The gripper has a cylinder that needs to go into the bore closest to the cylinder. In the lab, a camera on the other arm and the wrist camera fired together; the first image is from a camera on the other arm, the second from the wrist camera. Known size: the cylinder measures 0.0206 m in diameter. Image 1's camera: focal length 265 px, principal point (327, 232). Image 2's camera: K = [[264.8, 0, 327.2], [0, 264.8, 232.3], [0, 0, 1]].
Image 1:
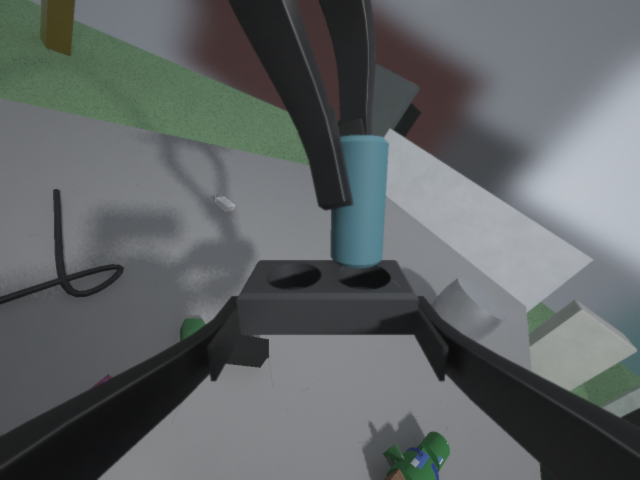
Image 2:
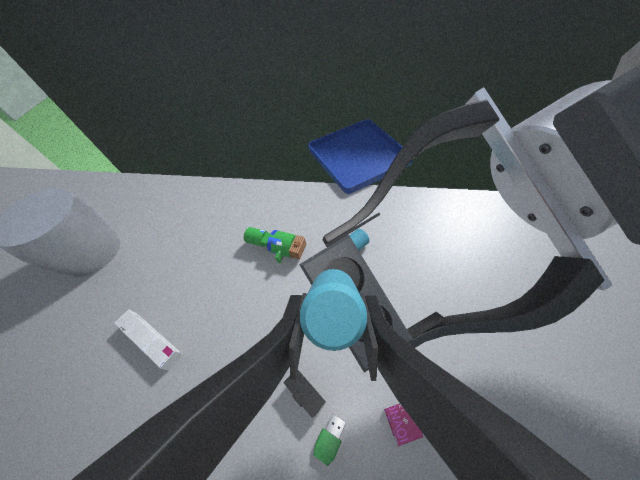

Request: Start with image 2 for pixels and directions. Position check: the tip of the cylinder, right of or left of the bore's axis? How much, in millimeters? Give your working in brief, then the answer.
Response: Tip at (333, 290), bore at (343, 278)
Gap along the axis ≈ 2.5 mm
Pushed straight in, it lands at (332, 289)
Its miss has a component of 10.5 px left
Scale that way ≈ 2.05 px/mm
Offset = 10.5 / 2.05 = 5.1 mm
Final answer: left, 5.1 mm
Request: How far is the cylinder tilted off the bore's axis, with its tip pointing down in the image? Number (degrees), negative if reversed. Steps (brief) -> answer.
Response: Tip at (333, 290)
30 mm back along its center line: (333, 305)
If it were straight, that would be at (341, 301)
The difference has a component of 4.2 px down in the image
At about 2.82 px/mm, that's 4.2 / 2.82 = 1.5 mm
Its rear end leans asin(1.5 / 30) = 3° that way, so its tip points up in the image
Final answer: -3
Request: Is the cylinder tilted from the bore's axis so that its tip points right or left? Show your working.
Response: Tip at (333, 290)
30 mm back along its center line: (333, 305)
If it were straight, that would be at (341, 301)
The difference has a component of 7.8 px left
At about 2.75 px/mm, that's 7.8 / 2.75 = 2.8 mm
Its rear end leans asin(2.8 / 30) = 5° that way, so its tip points right
Final answer: right
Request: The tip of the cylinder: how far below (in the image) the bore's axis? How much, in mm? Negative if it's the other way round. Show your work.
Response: Tip at (333, 290), bore at (343, 278)
Gap along the axis ≈ 2.5 mm
Pushed straight in, it lands at (332, 289)
Its miss has a component of 11.3 px down in the image
Scale that way ≈ 2.09 px/mm
Offset = 11.3 / 2.09 = 5.4 mm
Final answer: +5.4
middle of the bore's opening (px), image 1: (362, 275)
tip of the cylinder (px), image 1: (356, 260)
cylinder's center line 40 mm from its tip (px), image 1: (359, 157)
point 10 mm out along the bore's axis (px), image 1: (364, 250)
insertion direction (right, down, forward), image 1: [0.00, 0.94, 0.33]
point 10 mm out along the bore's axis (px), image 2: (346, 280)
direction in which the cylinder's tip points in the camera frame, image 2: [0.02, 0.04, 1.00]
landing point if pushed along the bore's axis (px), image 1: (355, 266)
